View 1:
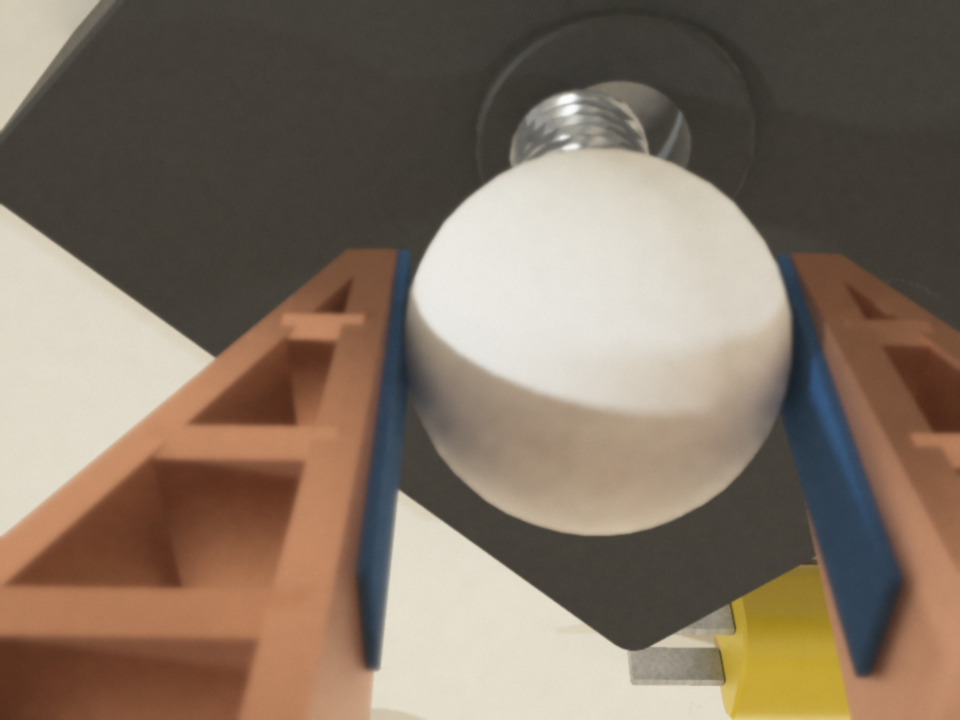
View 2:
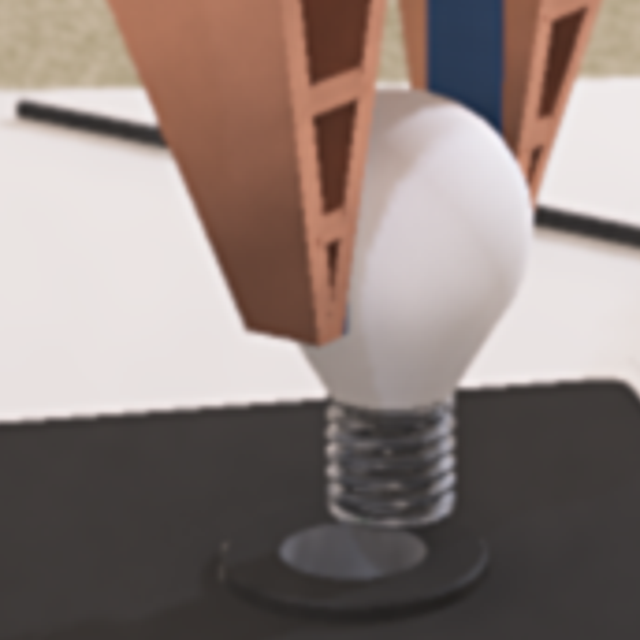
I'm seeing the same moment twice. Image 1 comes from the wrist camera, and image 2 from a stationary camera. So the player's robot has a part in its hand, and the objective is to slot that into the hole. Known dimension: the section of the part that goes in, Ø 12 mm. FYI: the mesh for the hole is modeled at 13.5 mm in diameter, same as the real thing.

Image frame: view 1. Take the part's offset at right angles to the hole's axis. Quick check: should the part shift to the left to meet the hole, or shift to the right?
It should shift to the right.
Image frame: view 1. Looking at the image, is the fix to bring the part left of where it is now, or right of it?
The fix is to bring it right.
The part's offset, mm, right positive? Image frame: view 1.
-3.1 mm
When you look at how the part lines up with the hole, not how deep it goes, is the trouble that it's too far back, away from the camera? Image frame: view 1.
No
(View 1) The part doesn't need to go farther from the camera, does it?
Yes, it does.
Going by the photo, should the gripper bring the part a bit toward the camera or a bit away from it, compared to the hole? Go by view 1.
A bit away from the camera, 2.5 mm.
